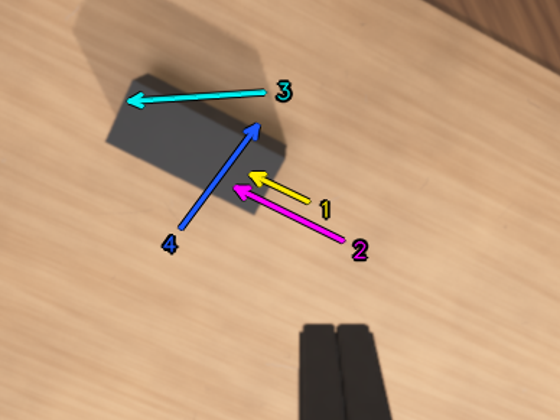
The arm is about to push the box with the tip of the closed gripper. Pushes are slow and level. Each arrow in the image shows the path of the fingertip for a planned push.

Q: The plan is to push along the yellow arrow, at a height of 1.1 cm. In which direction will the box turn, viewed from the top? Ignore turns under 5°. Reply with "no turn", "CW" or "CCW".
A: no turn
